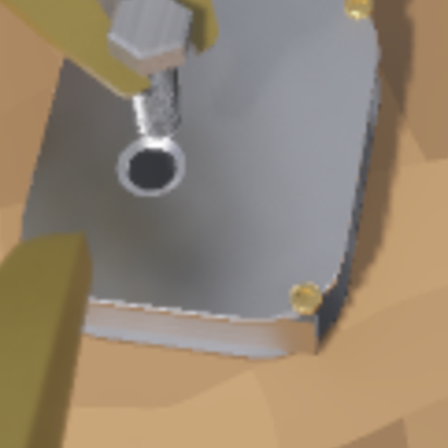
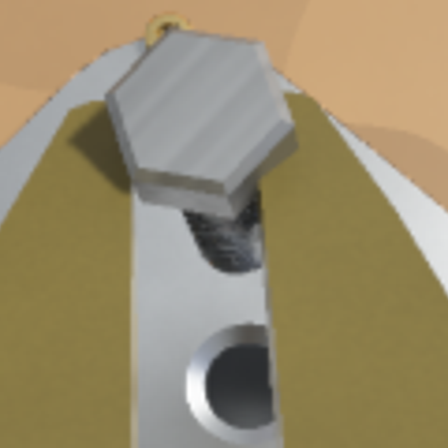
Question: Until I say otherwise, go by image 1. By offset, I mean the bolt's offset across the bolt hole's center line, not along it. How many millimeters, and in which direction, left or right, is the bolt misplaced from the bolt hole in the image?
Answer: 3.0 mm, right

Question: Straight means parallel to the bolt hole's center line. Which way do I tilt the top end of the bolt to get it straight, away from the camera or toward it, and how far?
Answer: Toward the camera, 1.7 degrees

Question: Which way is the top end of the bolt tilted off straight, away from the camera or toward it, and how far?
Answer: Away from the camera, 1.7 degrees

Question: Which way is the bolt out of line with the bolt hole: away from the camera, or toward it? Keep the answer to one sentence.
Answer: It is out of line toward the camera.

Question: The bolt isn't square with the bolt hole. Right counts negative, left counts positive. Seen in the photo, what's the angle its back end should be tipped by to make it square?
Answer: 4.5°

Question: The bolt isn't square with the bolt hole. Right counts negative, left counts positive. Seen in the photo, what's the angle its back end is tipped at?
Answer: -4.5°
